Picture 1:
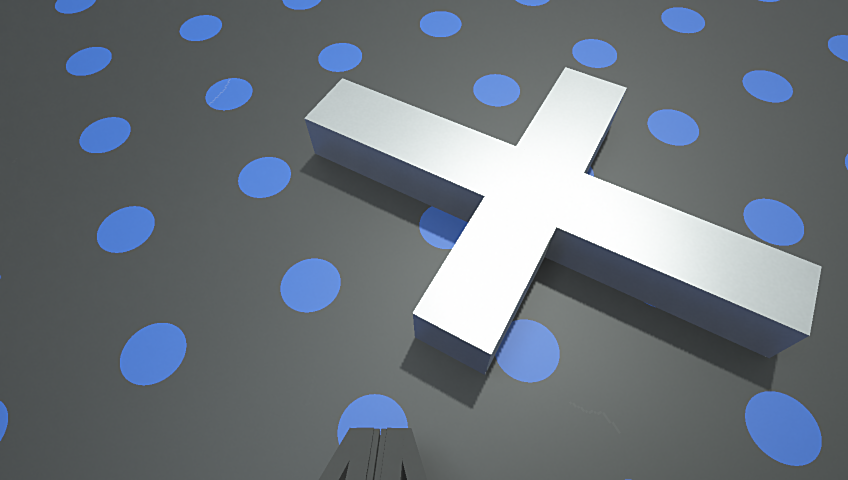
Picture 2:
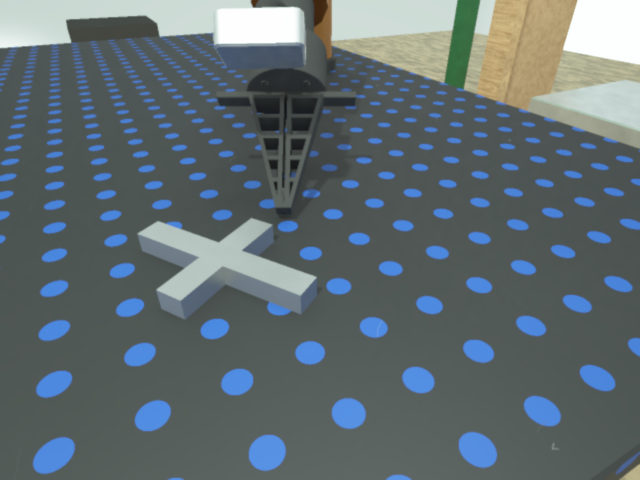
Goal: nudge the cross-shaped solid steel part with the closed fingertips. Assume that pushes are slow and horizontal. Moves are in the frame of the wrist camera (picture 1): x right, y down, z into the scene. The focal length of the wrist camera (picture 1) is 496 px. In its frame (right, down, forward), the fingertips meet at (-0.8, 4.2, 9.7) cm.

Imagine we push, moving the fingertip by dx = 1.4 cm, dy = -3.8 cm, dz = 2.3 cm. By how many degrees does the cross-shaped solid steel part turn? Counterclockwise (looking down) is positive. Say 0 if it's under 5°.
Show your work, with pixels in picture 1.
The push goes from (381, 456) to (449, 258).
In picture 1, it goes mostly up.
The center of mass is at (530, 201). Projected to the push's height, it's at (531, 196).
The push's line passes left of the center of mass.
Pushing up, left of the center of mass, turns it clockwise.
Answer: -8
